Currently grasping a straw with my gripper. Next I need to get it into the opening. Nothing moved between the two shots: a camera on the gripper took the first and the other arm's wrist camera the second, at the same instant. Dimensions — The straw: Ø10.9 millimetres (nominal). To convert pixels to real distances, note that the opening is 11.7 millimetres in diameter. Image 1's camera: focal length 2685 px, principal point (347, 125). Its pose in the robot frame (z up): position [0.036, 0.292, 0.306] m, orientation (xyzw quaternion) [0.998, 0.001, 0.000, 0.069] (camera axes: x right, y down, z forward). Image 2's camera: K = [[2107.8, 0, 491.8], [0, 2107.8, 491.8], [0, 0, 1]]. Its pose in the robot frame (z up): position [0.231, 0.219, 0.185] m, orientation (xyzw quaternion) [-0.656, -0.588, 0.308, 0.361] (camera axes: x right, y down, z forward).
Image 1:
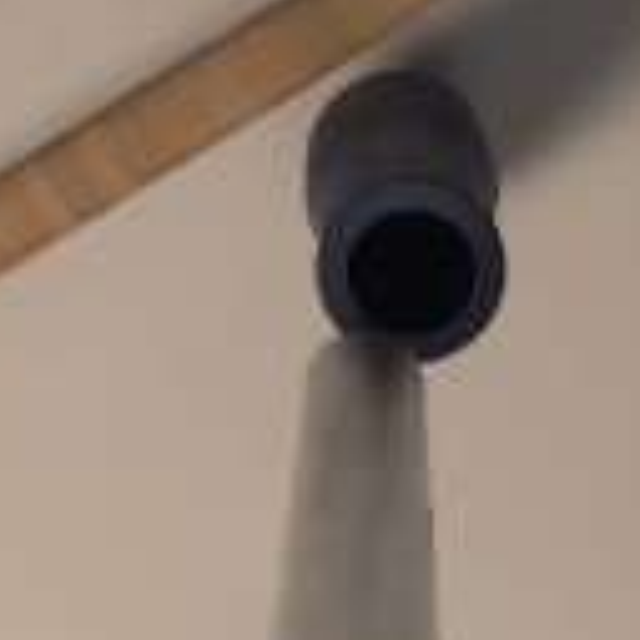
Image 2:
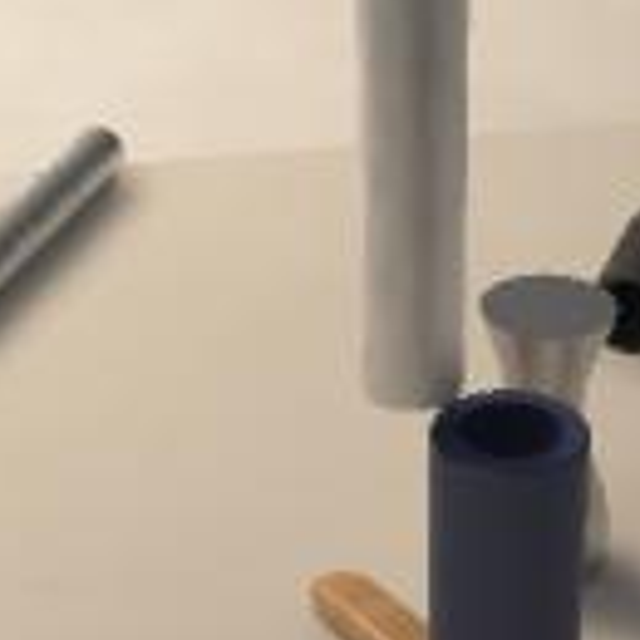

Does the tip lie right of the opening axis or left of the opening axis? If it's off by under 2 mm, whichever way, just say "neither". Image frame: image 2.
left
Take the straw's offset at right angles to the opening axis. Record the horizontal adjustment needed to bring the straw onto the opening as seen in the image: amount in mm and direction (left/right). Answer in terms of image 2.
10.5 mm right
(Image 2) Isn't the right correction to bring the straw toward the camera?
Yes
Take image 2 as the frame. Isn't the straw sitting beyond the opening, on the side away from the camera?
Yes
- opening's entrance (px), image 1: (411, 271)
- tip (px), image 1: (364, 388)
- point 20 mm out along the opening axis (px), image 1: (416, 317)
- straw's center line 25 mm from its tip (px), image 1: (361, 461)
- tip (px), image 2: (412, 386)
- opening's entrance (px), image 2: (510, 429)
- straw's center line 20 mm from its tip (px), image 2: (412, 214)
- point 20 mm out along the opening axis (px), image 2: (515, 260)
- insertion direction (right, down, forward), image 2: [-0.02, 0.83, 0.55]
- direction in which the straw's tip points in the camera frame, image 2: [-0.02, 0.84, 0.54]
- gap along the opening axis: 0.33 cm
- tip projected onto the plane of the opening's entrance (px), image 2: (412, 412)
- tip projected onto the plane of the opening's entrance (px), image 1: (364, 380)
